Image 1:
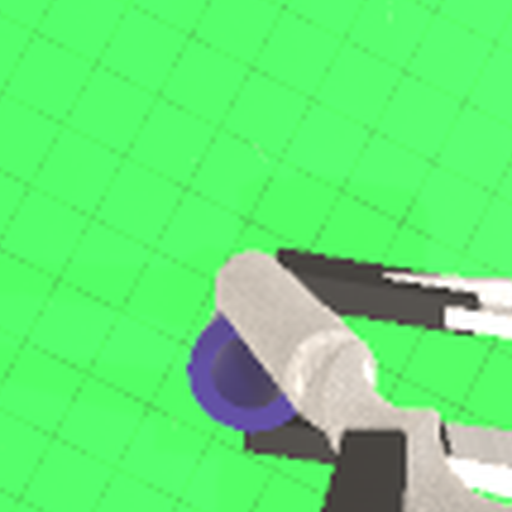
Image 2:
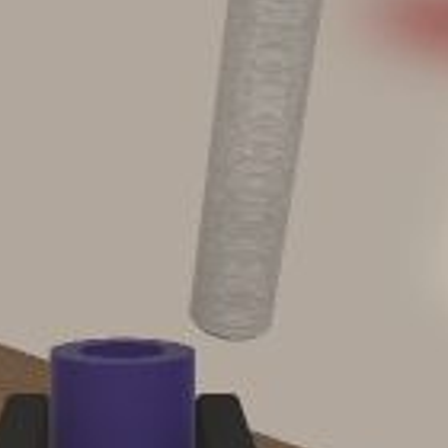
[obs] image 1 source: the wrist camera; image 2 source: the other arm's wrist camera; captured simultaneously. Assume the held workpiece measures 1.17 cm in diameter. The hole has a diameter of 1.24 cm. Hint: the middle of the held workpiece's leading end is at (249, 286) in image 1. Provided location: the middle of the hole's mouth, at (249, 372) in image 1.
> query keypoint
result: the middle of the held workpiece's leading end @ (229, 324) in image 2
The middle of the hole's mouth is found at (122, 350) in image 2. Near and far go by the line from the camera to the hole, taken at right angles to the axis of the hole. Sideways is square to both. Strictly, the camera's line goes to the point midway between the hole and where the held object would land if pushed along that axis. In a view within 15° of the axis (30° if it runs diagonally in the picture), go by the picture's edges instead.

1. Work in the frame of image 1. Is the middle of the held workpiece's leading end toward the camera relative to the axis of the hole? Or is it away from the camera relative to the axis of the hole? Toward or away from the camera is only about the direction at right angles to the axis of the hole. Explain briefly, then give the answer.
Image 1: leading end at (249, 286), hole at (249, 372)
Image 2: leading end at (229, 324), hole at (122, 350)
Let g be the gap along the axis, d the offset away from image 1's camera, and s the offset to the right in image 1
s ≈ -7.0 mm
In image 1 it looks -12.0 mm out along the axis: 0.34 g + 0.94 d + 0.04 s = -12.0
In image 2 it looks 3.6 mm out along the axis: 0.98 g + 0.06 d - 0.17 s = 3.6
Solving: g = 3.3 mm, d = -13.7 mm
Answer: Toward
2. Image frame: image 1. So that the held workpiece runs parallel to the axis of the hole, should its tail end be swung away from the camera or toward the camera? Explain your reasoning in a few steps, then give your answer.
Leading end at (249, 286)
50 mm back along its center line: (326, 370)
If it were straight, that would be at (185, 383)
The difference has a component of 72.7 px toward the camera
At about 7.66 px/mm, that's 72.7 / 7.66 = 9.5 mm
Its tail end leans asin(9.5 / 50) = 11° that way, so its leading end points away from the camera
Answer: Away
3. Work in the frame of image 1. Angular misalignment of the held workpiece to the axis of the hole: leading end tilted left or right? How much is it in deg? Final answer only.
Left, 17 degrees
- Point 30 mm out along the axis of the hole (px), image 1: (215, 436)
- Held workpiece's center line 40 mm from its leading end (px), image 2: (269, 43)
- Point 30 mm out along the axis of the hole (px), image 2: (122, 134)
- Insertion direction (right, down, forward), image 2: [0.00, 1.00, 0.05]
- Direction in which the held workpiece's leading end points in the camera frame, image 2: [-0.08, 0.92, 0.38]
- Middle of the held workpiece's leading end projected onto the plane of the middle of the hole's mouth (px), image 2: (229, 347)
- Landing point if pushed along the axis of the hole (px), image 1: (253, 281)
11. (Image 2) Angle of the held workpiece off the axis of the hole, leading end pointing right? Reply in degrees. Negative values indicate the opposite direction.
-6
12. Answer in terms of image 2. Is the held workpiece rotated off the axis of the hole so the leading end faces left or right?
Left
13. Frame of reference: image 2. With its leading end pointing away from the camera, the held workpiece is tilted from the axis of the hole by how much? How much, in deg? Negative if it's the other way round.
19
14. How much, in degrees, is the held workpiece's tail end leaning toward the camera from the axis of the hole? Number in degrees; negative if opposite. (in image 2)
19
